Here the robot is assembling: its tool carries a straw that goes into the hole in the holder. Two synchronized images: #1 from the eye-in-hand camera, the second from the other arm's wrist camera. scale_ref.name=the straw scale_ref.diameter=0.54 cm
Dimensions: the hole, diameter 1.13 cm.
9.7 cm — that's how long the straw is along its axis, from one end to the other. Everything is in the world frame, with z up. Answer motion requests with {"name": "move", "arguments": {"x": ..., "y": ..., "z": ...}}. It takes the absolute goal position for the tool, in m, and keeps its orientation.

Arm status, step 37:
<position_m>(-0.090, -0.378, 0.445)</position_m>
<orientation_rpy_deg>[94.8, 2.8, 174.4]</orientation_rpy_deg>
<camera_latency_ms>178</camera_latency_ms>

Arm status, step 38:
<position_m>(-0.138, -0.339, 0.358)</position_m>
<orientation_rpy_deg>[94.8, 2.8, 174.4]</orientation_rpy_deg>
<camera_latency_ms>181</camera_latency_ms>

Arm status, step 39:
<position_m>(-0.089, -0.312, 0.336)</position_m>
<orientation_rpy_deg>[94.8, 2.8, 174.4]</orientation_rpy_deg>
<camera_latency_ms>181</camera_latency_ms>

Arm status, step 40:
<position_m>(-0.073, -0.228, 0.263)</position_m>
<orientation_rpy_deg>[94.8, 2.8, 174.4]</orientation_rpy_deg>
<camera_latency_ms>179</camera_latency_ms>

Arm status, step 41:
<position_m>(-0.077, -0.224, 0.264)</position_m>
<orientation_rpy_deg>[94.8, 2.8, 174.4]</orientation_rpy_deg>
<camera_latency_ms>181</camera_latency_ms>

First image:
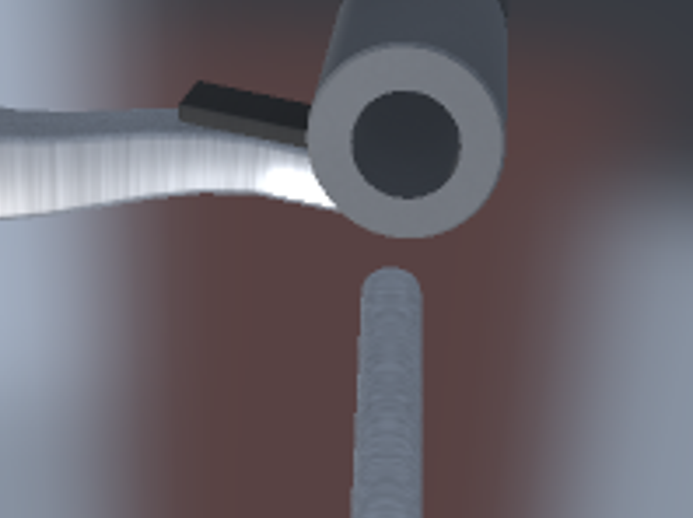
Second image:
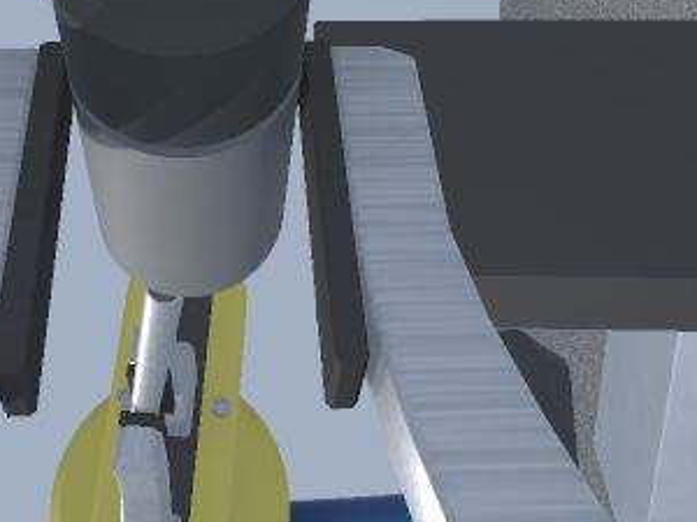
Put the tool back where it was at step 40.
{"name": "move", "arguments": {"x": -0.073, "y": -0.228, "z": 0.263}}
